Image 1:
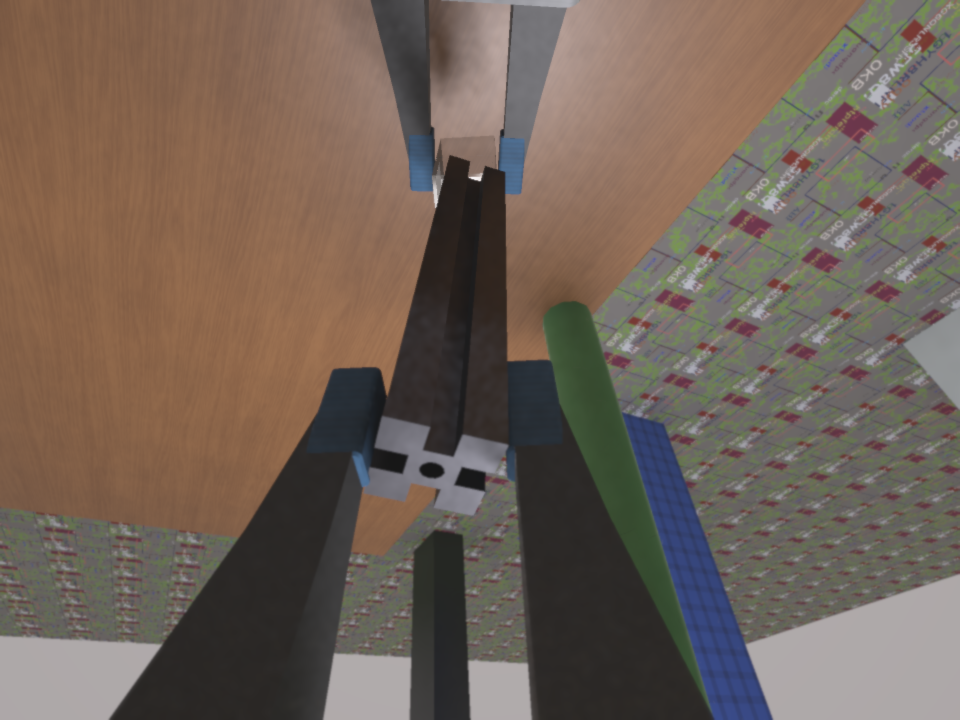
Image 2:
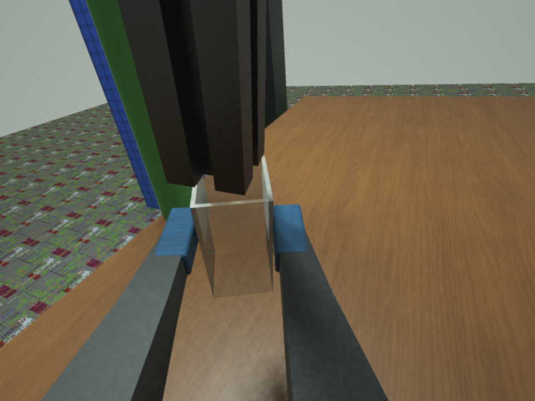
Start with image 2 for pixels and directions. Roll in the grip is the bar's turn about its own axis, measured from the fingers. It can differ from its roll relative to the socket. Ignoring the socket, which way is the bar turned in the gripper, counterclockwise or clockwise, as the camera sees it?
It's turned clockwise in the gripper.

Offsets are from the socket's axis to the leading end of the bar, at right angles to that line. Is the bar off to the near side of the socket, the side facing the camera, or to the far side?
near

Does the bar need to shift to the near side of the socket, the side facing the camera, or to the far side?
far

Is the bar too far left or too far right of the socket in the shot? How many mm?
Left, 3 mm

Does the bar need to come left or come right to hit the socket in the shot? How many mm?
Right, 3 mm

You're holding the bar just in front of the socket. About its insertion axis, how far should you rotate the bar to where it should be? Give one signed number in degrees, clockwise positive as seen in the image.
-19.2°

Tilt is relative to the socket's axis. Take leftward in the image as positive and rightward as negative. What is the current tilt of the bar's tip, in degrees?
1.7°

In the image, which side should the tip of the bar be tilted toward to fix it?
Right
